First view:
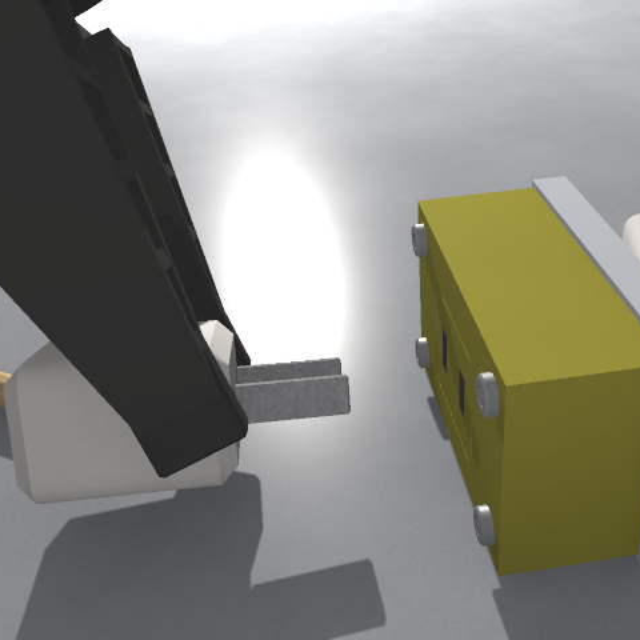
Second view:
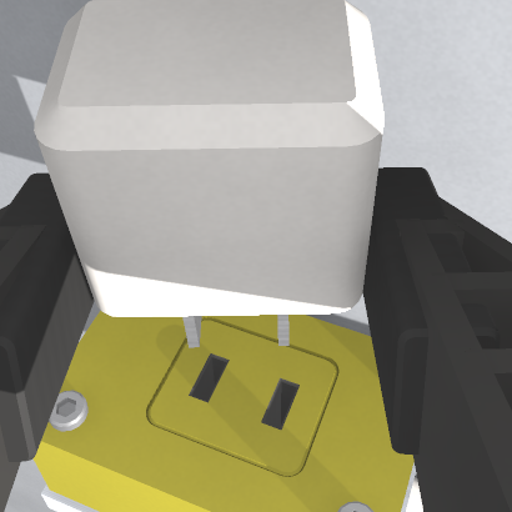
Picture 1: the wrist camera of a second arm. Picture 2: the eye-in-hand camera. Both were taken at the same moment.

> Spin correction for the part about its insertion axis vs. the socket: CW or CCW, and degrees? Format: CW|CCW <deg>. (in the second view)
CW 22
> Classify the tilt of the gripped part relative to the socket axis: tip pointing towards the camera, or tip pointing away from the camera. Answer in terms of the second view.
away
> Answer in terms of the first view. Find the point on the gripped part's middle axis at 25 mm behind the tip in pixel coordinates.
[196, 398]
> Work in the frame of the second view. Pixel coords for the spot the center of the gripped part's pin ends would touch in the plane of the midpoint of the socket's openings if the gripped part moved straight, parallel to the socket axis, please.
[243, 392]
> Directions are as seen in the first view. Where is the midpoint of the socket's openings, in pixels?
[452, 371]
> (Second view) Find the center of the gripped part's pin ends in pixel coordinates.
[239, 328]
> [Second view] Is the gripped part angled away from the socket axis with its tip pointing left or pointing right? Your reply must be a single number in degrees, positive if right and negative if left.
1
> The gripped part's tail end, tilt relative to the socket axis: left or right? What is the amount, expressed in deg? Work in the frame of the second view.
1 deg left
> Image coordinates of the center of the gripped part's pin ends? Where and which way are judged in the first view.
[345, 384]
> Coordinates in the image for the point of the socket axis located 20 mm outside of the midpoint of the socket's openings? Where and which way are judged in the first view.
[337, 387]
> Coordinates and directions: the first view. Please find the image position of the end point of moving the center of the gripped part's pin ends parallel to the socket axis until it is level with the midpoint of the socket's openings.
[452, 369]
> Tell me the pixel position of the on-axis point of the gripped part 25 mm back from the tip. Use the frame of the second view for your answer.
[228, 220]
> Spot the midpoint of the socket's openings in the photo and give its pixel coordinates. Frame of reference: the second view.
[244, 390]
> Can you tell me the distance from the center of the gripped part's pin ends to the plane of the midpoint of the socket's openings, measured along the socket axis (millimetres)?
18.7
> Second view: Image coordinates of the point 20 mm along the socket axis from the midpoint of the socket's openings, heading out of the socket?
[240, 321]
